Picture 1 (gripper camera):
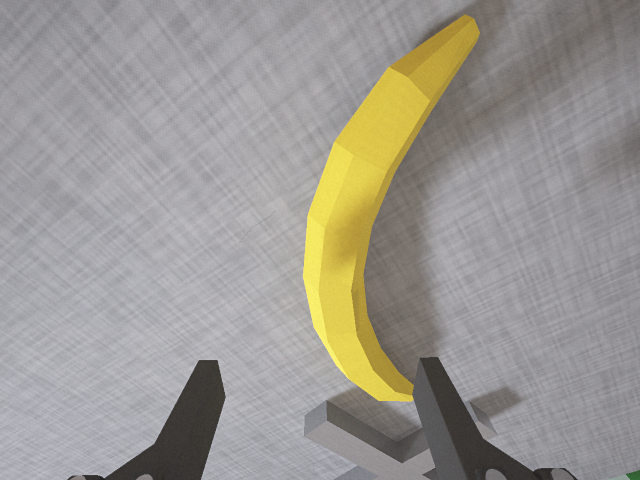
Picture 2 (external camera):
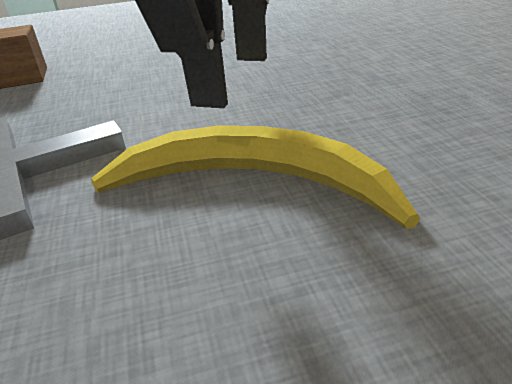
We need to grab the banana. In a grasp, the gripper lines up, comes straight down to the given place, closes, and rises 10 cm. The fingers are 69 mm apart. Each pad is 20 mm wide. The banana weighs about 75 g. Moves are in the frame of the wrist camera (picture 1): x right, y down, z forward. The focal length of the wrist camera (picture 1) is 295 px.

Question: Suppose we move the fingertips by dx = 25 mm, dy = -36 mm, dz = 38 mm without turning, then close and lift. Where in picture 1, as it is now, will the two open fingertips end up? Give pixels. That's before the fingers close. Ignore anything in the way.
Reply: (298, 268) and (440, 267)

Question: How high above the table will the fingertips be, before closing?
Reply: 5 mm

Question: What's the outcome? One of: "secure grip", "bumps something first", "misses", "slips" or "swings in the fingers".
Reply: secure grip

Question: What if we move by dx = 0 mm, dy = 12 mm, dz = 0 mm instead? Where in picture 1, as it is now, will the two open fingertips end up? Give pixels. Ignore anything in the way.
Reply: (222, 412) and (415, 409)

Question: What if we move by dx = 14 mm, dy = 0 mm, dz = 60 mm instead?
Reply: (282, 328) and (405, 327)

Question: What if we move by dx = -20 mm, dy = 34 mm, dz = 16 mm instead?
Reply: (185, 443) and (353, 440)

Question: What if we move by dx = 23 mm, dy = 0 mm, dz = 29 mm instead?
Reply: (293, 349) and (445, 347)

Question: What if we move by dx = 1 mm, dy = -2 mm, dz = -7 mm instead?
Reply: (219, 382) and (425, 379)

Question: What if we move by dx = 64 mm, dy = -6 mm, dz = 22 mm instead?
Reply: (387, 342) and (546, 340)

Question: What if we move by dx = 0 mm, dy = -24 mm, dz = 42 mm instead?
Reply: (249, 292) and (388, 290)
